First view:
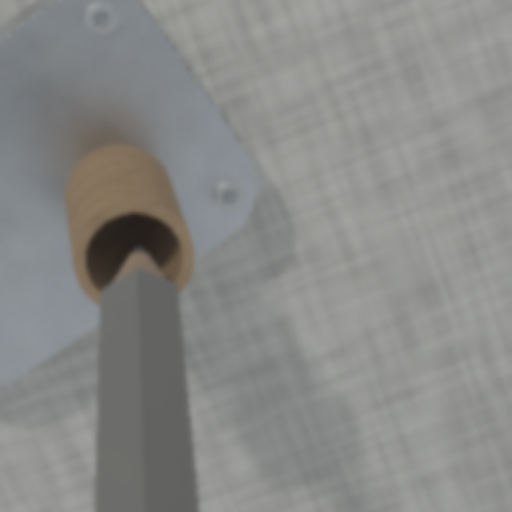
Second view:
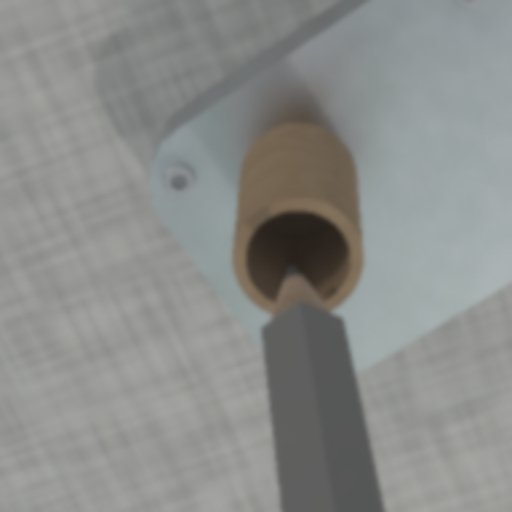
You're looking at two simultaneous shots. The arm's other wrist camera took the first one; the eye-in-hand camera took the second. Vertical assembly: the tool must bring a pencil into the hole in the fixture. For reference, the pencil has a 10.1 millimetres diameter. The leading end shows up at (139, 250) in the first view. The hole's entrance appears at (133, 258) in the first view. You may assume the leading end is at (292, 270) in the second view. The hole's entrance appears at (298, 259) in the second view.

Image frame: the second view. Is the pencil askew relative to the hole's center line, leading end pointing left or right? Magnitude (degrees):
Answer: 4 deg left
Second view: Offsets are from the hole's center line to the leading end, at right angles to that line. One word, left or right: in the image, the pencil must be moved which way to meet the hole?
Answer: right
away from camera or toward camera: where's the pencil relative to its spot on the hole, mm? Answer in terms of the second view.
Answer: away from camera, 1.2 mm
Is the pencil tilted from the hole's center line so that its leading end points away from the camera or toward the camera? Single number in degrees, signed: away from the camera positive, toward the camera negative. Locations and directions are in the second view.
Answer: 0
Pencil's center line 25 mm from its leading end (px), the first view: (141, 328)
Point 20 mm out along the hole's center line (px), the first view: (148, 319)
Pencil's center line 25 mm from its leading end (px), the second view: (308, 369)
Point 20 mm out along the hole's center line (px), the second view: (297, 337)
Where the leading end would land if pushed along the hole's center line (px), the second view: (292, 269)
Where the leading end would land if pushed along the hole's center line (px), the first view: (138, 249)
